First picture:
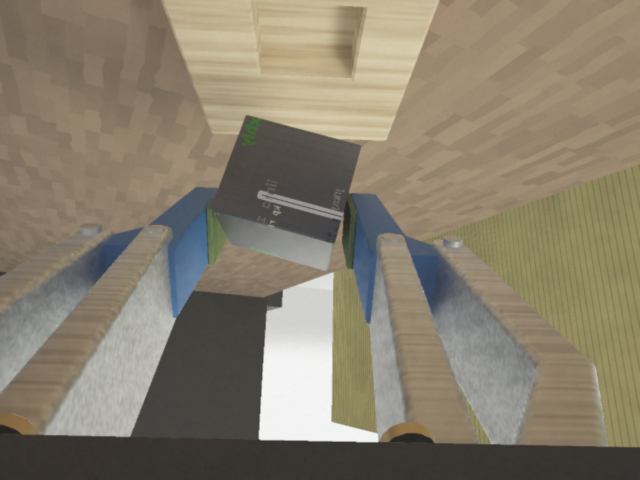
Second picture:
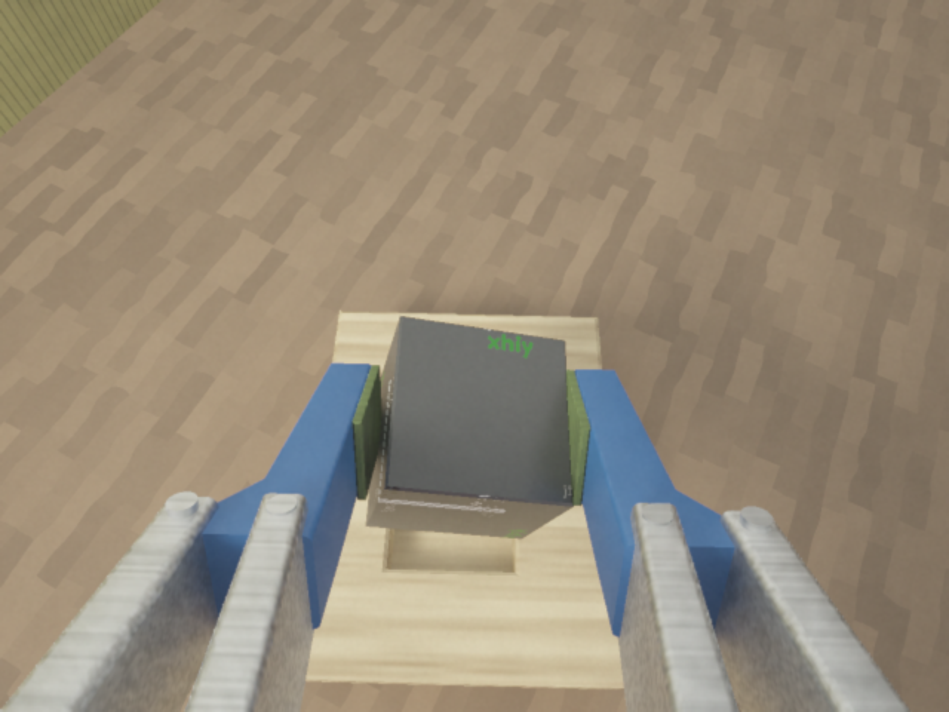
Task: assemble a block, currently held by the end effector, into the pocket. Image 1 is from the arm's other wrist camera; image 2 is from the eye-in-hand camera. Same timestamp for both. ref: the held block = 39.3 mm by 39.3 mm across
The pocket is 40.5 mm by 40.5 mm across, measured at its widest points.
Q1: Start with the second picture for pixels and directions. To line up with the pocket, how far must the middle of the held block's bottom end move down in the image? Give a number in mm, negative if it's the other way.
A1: 0
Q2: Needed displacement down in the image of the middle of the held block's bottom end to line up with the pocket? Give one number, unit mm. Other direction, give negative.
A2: 0
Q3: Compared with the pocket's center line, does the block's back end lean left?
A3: no
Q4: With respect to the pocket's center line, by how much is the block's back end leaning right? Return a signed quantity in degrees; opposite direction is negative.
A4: 14
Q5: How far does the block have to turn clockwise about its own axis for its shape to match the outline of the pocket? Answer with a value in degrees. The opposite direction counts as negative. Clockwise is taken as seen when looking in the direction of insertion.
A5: 0
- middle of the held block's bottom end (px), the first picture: (303, 156)
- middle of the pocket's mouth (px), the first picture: (306, 46)
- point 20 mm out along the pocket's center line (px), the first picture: (304, 89)
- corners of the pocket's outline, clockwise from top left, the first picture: (250, 3), (363, 9), (351, 80), (260, 76)
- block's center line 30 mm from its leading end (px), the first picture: (279, 231)
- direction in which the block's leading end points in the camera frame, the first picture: [0.26, -0.92, 0.30]
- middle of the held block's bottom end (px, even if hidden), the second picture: (448, 456)
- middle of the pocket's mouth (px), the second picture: (453, 505)
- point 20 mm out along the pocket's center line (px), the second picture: (452, 488)
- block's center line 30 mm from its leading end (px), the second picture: (478, 414)
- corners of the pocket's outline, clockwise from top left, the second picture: (396, 445), (514, 448), (515, 571), (386, 568)
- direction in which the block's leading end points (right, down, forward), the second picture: [-0.25, 0.45, 0.86]
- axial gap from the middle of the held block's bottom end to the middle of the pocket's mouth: 49 mm
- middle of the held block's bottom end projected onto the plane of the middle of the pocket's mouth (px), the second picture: (451, 505)
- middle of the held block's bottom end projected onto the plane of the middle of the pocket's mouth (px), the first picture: (307, 46)
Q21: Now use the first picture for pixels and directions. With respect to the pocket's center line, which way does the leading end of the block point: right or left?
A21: right
